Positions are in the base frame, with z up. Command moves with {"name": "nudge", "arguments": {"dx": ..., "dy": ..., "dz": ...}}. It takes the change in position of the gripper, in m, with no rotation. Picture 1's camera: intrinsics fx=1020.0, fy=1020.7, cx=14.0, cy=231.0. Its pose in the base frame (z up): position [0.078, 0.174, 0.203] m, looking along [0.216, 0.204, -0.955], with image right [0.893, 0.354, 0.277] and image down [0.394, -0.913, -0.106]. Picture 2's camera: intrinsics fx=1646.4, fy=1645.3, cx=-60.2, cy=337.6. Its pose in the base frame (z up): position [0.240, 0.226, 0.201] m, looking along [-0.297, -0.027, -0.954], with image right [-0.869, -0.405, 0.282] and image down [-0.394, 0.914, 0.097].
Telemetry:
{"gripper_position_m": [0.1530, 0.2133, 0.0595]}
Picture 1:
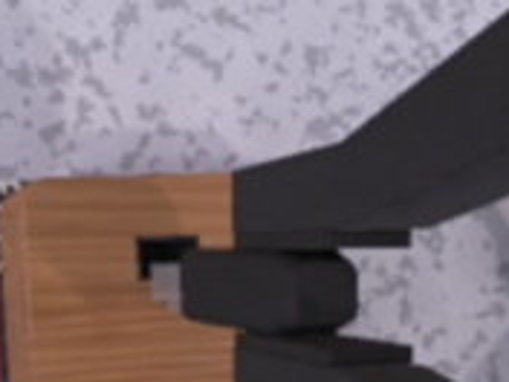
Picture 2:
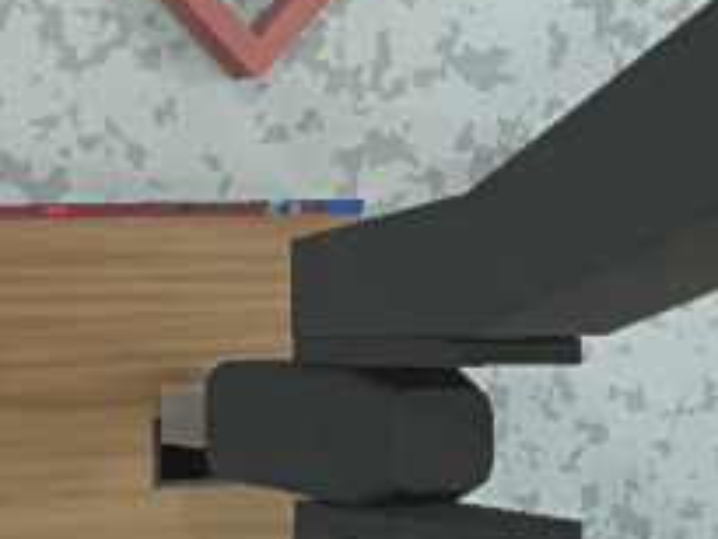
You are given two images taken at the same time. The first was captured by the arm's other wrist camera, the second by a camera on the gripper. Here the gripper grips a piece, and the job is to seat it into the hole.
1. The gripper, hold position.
{"name": "nudge", "arguments": {"dx": 0.0000, "dy": 0.0000, "dz": 0.0000}}
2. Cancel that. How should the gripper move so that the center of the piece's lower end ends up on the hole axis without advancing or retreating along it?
{"name": "nudge", "arguments": {"dx": -0.0029, "dy": 0.0040, "dz": 0.0000}}
